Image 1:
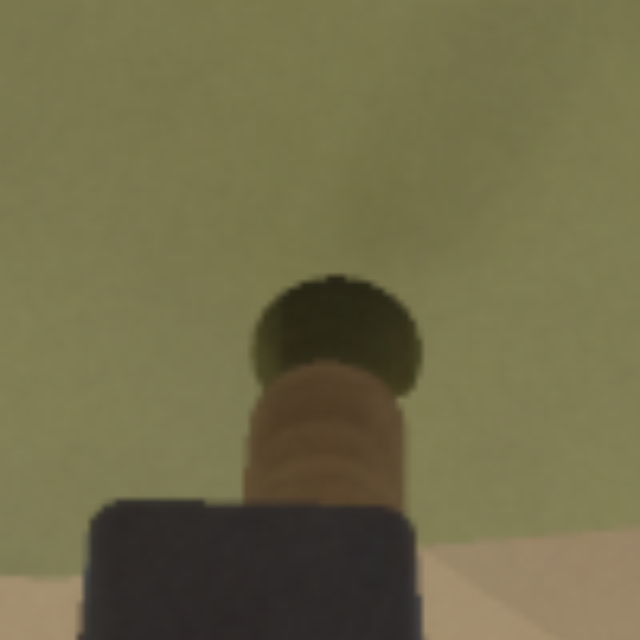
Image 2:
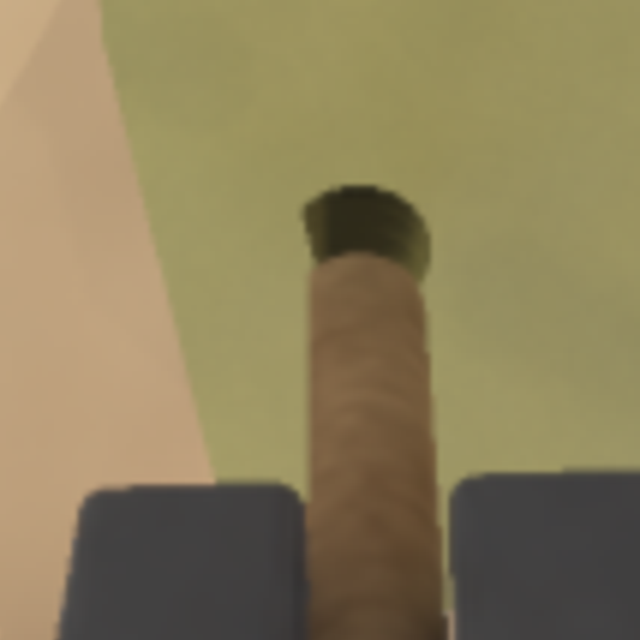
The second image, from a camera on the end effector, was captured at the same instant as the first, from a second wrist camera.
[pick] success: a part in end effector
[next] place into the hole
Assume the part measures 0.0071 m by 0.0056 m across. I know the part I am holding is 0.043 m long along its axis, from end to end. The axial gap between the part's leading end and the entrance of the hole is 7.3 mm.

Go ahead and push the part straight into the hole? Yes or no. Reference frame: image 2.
Yes. It's lined up and straight, so slide it straight in.
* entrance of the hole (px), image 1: (336, 353)
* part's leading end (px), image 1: (327, 428)
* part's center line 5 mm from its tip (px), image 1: (324, 483)
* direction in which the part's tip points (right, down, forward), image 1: [0.02, -0.37, 0.93]
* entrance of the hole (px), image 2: (357, 251)
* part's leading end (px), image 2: (358, 311)
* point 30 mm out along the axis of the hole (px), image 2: (364, 556)
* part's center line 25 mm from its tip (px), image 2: (364, 581)
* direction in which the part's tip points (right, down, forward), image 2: [-0.05, -0.35, 0.93]
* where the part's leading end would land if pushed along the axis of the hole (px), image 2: (357, 247)
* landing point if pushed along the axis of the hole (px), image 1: (331, 354)
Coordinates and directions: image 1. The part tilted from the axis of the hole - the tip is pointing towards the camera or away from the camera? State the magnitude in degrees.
0 degrees
